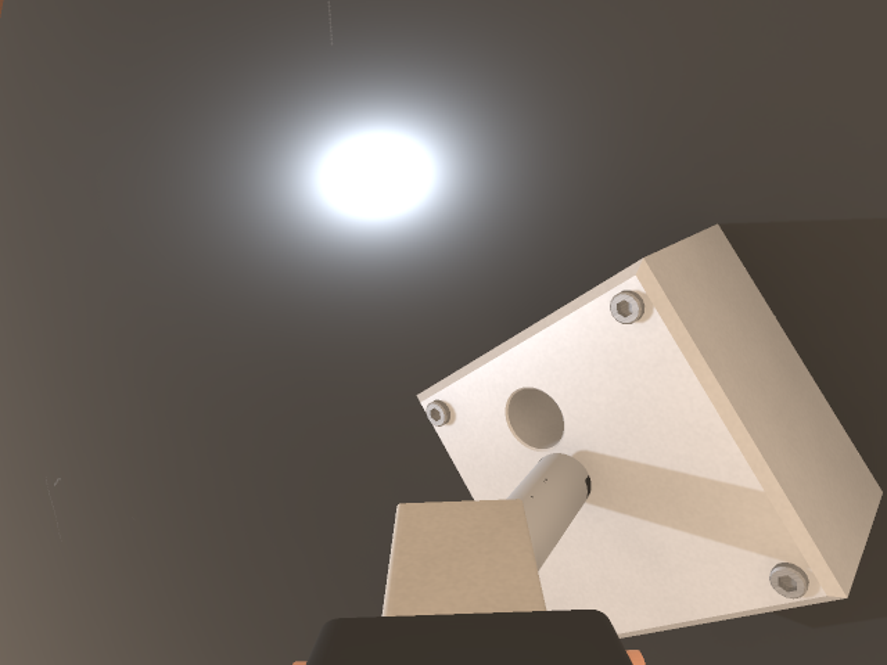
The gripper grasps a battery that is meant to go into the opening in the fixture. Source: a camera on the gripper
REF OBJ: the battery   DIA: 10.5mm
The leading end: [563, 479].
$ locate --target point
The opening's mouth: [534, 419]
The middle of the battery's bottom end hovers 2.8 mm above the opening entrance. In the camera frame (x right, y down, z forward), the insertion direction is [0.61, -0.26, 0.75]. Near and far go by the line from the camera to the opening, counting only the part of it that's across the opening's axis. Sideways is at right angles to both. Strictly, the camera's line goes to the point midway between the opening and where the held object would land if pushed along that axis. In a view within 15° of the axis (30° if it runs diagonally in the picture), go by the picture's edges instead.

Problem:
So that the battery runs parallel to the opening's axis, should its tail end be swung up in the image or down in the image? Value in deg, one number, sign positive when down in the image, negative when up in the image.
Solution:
-6

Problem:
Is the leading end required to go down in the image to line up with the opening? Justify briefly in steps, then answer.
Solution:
Leading end at [563, 479], opening at [534, 419]
Gap along the axis ≈ 2.8 mm
Pushed straight in, it lands at [570, 472]
Its miss has a component of 64.4 px down in the image
Scale that way ≈ 5.61 px/mm
Offset = 64.4 / 5.61 = 11.5 mm
So: no

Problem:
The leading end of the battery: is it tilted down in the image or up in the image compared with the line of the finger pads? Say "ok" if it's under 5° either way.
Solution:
ok

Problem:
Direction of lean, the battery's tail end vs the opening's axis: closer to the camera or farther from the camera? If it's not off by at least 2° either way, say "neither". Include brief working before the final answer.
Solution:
If it were straight, the battery would be seen about 40° from end-on
It's seen about 35° from end-on
Its tail end leans 40 - 35 = 5° closer to the camera, so its leading end points farther from the camera
So: closer

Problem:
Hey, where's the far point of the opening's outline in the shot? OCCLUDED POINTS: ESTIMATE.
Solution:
[515, 435]

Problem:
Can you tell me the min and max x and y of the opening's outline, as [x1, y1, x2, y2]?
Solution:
[506, 389, 563, 449]

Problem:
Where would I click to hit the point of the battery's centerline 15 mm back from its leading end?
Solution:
[531, 521]

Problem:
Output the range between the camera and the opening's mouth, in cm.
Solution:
13.2 cm

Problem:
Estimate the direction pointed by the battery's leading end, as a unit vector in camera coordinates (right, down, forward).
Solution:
[0.49, -0.28, 0.83]

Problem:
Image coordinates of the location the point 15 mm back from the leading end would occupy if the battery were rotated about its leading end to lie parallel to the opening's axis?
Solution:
[519, 517]
